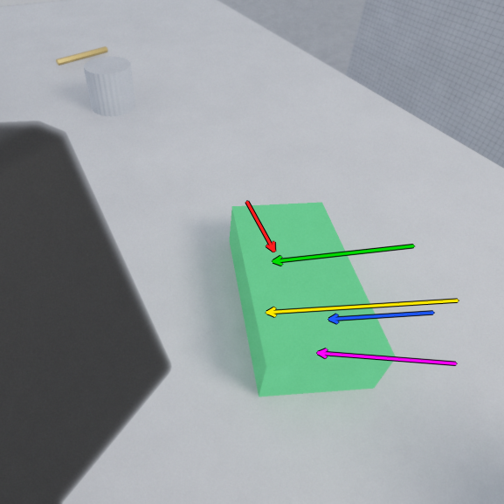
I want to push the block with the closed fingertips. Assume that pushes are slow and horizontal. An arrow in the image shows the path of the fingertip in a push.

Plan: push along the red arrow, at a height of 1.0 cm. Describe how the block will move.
It slides along with almost no turn.

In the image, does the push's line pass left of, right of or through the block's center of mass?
Through it

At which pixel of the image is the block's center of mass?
(294, 286)

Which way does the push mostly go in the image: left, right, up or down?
down
